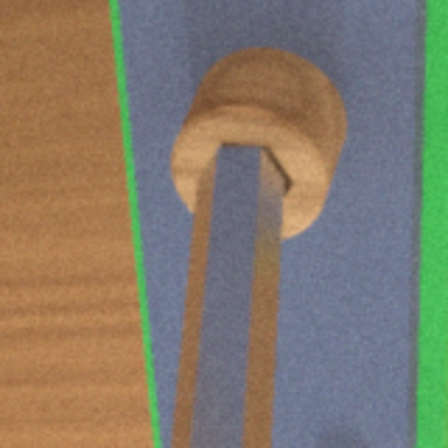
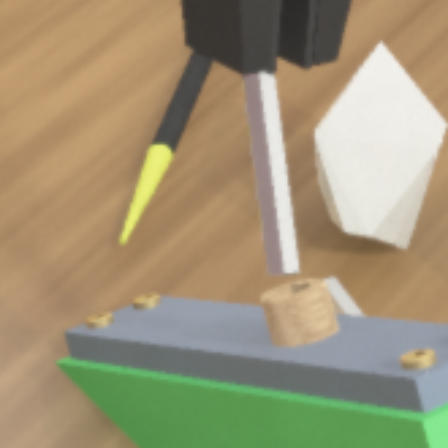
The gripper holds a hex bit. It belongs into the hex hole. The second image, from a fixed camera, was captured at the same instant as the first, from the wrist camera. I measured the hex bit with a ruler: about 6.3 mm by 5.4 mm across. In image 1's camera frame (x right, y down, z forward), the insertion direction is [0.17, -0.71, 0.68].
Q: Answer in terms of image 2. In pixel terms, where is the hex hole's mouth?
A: (292, 288)
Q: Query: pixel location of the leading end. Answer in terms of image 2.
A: (283, 274)
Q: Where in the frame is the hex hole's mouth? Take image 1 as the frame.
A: (247, 179)
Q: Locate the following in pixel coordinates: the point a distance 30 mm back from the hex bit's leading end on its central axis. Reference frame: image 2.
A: (261, 103)
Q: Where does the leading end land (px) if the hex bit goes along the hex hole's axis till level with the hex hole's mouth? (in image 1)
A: (248, 157)
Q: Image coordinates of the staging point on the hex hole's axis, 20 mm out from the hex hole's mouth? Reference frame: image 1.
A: (184, 347)
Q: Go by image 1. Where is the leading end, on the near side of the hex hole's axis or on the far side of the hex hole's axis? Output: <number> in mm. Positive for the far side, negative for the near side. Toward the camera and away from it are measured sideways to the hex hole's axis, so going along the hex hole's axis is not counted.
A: -1.8
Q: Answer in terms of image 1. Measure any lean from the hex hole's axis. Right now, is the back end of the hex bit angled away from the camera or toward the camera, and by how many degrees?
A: Toward the camera, 4 degrees
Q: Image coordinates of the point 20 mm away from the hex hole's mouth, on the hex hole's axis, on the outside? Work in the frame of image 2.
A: (262, 178)
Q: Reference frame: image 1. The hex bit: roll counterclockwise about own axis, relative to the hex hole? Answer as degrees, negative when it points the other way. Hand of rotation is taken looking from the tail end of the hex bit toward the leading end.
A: 0
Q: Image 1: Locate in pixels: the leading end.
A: (241, 176)
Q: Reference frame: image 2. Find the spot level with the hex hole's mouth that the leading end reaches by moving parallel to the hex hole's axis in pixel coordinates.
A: (287, 288)
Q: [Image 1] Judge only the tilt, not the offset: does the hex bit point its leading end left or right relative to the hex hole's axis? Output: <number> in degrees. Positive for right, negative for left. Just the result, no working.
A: -9
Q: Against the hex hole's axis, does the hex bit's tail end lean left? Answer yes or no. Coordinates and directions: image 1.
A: No
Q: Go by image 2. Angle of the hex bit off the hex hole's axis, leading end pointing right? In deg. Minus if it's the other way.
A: -8
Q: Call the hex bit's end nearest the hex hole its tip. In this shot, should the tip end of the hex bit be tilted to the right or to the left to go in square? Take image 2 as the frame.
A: It should be tilted to the right.
